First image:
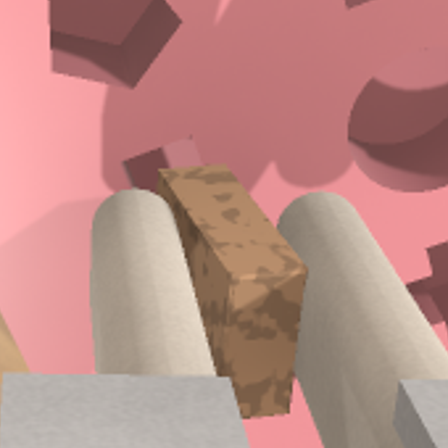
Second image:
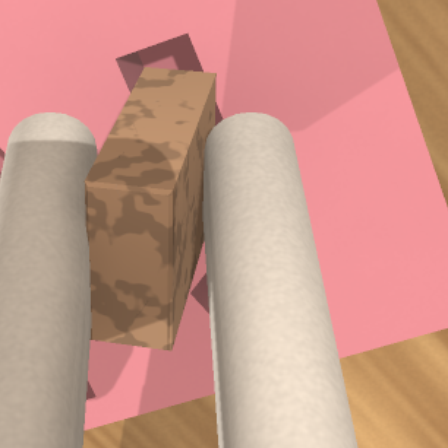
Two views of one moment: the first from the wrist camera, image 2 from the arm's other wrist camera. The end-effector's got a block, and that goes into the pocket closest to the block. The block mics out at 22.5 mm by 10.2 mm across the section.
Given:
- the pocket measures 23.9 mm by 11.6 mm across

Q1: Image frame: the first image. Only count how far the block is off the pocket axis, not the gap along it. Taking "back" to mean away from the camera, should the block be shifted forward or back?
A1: back
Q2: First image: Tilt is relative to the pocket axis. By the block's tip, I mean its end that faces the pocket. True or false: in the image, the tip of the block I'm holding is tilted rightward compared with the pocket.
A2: False
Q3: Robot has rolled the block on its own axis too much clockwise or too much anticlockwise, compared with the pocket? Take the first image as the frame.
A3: clockwise
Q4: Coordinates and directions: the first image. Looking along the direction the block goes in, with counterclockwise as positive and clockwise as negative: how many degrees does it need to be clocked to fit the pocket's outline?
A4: 22°
